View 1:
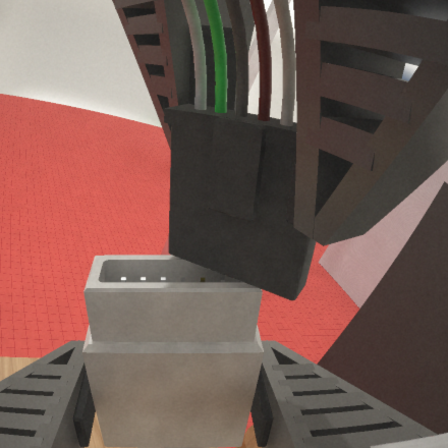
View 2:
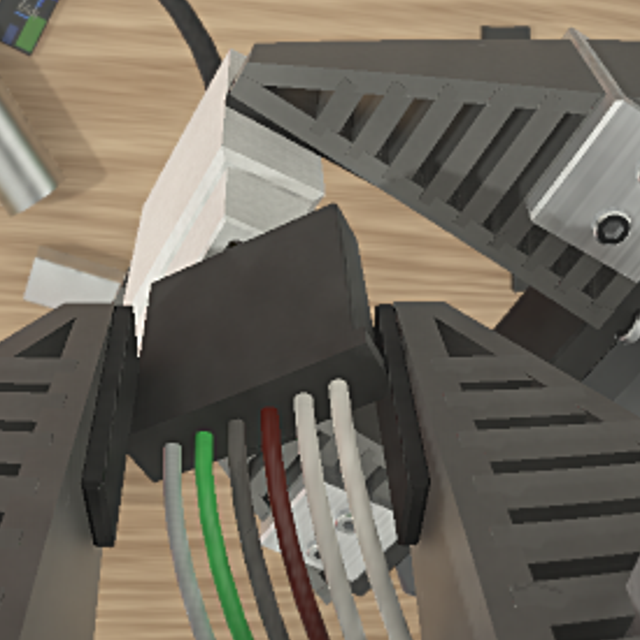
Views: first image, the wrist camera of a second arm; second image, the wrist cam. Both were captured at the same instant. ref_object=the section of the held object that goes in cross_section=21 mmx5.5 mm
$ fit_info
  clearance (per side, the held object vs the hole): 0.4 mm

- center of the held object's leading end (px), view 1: [235, 268]
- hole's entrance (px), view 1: [173, 270]
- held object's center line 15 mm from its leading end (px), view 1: [246, 172]
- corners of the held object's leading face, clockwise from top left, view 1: [166, 254], [186, 240], [306, 284], [293, 303]
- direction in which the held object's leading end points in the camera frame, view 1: [-0.03, 0.80, 0.60]
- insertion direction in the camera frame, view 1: [0.00, 0.80, 0.60]
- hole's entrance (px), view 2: [211, 323]
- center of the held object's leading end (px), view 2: [252, 262]
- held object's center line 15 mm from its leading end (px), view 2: [252, 359]
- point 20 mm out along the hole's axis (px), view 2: [202, 464]
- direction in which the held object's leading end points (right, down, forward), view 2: [-0.03, -0.50, 0.87]
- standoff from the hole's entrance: 0 mm
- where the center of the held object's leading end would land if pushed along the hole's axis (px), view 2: [252, 260]
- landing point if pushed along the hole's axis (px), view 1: [234, 270]
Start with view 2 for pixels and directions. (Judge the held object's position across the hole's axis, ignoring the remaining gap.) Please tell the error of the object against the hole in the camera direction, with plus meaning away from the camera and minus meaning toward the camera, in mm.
-8 mm
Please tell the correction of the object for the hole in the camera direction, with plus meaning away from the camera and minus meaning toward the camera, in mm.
+8 mm
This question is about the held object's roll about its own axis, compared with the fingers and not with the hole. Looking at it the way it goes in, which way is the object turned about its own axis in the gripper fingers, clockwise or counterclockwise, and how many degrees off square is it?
28° counterclockwise
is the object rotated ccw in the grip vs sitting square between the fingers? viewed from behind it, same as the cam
yes
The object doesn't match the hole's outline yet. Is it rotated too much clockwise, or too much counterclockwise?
It's rotated too much clockwise.
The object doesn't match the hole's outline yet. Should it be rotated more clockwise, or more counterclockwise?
It should be rotated more counterclockwise.
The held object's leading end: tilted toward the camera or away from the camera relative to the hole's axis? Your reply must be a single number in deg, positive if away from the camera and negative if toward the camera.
1
